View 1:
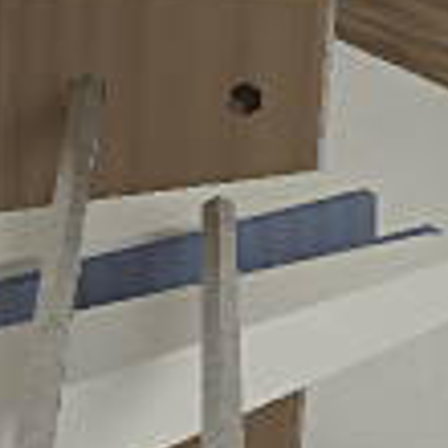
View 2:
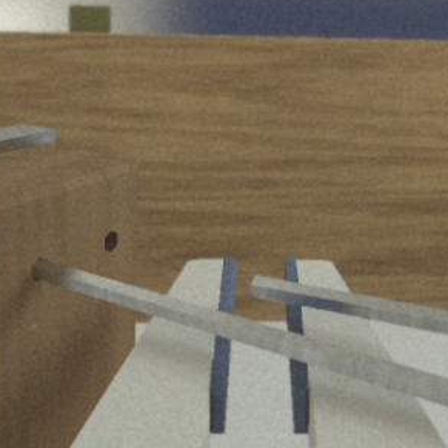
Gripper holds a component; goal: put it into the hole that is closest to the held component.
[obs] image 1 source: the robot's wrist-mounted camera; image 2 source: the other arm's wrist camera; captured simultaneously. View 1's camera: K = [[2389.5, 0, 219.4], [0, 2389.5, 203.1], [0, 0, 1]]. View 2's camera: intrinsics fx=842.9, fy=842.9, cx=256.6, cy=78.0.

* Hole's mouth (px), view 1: (245, 99)
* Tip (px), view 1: (218, 211)
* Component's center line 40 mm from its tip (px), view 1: (222, 416)
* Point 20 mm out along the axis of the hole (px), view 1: (247, 182)
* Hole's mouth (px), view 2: (111, 241)
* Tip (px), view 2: (255, 286)
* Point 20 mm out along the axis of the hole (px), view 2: (222, 270)
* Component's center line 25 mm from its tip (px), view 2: (440, 321)
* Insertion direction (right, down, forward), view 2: [-0.85, -0.10, 0.52]
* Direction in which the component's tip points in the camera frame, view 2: [-0.85, -0.04, 0.52]
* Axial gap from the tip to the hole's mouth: 26.9 mm
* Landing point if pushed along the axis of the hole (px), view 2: (100, 244)
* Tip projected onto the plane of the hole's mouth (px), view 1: (218, 96)
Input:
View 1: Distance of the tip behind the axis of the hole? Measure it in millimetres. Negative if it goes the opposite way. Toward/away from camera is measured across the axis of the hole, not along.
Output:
-0.4
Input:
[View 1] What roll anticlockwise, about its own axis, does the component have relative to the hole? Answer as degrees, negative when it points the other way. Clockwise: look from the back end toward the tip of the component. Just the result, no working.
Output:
3
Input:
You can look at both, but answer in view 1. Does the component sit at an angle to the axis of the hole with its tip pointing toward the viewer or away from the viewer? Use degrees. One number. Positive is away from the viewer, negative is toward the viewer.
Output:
4
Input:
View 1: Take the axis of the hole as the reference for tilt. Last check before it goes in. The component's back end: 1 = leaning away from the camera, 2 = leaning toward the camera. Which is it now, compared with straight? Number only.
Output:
2
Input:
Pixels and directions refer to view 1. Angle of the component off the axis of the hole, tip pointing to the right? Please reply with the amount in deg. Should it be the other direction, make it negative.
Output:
0
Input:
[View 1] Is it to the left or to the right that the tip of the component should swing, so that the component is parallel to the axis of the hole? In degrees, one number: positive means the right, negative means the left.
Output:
0
